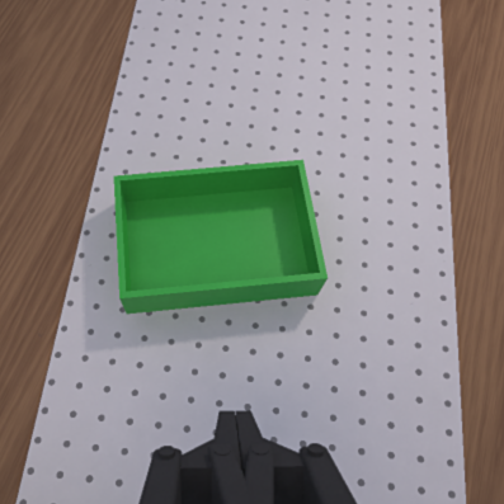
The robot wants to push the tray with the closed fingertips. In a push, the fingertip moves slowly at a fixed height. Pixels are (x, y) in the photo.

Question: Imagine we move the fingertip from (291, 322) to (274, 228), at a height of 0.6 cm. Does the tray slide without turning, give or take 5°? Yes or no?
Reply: No
